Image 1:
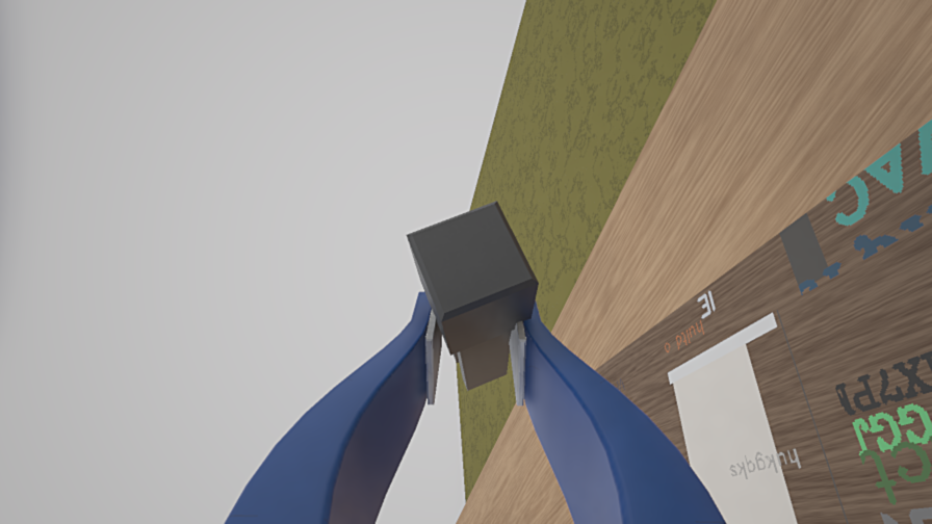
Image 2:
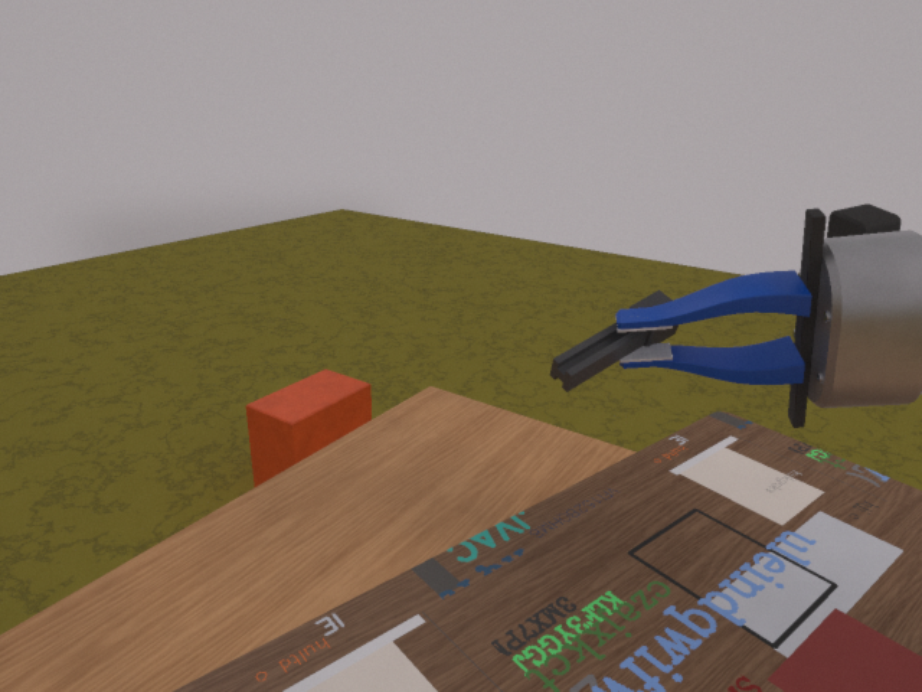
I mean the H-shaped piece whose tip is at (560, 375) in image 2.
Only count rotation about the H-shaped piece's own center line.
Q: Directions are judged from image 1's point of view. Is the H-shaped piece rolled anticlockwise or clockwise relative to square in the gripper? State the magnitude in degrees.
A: 23° anticlockwise
